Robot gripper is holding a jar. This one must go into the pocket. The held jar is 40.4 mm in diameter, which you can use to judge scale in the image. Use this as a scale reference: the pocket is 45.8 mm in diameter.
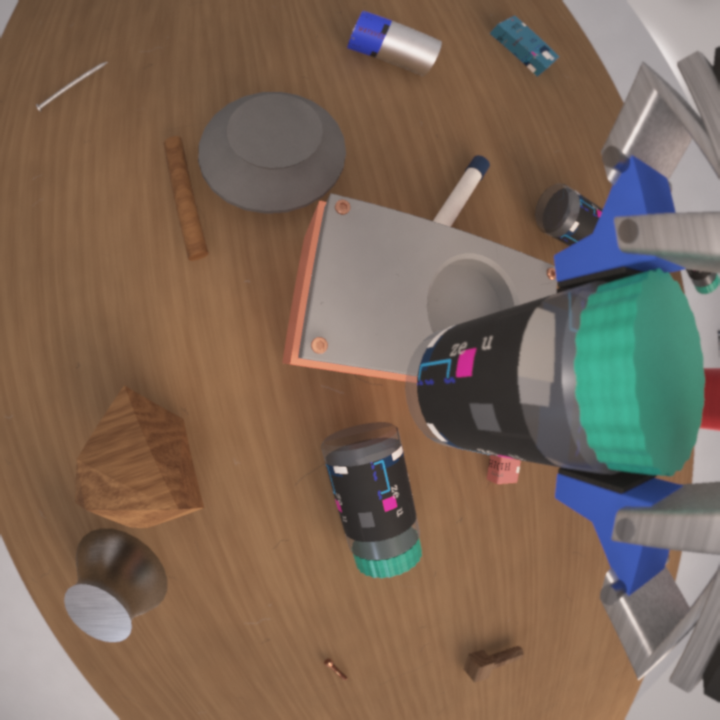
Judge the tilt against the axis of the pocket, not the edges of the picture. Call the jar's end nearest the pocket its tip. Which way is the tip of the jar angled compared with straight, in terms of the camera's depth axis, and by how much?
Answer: Toward the camera, 4°

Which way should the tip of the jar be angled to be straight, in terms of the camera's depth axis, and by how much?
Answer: Away from the camera, 4°

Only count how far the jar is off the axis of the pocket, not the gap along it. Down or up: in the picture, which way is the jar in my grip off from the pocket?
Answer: down

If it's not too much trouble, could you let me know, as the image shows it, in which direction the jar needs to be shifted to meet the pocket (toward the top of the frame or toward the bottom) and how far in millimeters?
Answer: Toward the top of the frame, 28.9 mm

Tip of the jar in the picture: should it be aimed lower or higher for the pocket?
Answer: higher

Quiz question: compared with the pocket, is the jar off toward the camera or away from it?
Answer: Toward it
